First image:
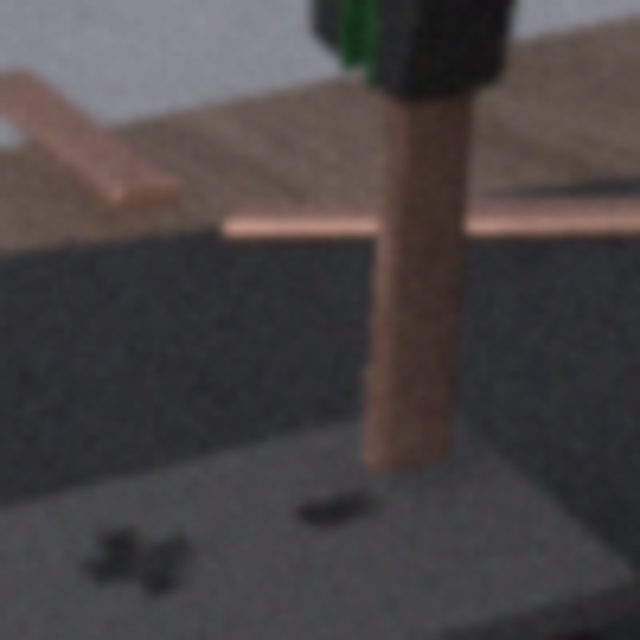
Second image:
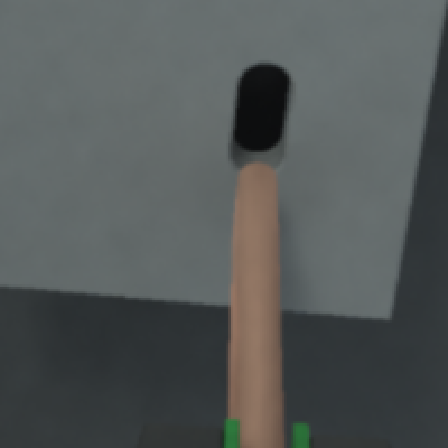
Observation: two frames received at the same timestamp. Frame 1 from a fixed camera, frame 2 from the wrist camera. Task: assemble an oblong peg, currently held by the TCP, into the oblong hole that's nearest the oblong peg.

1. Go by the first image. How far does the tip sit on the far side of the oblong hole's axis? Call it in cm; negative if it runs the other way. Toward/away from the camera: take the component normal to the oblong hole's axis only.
0.49

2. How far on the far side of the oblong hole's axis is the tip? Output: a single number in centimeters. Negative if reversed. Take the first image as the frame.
0.49

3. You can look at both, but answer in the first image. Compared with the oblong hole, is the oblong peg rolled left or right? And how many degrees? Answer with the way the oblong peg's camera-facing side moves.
right, 1°
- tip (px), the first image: (406, 460)
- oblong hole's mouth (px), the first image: (348, 505)
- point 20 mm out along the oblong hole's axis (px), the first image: (355, 369)
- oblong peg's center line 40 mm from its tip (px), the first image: (425, 181)
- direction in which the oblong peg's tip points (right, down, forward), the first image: [-0.12, 0.78, 0.61]
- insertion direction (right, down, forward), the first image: [-0.12, 0.78, 0.61]
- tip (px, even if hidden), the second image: (254, 208)
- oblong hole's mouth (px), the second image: (261, 122)
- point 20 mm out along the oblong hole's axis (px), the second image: (262, 208)
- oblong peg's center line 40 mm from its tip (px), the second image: (254, 417)
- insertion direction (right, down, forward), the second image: [0.03, -0.56, 0.83]
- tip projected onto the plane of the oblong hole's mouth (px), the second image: (254, 190)
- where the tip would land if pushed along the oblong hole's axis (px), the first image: (405, 489)
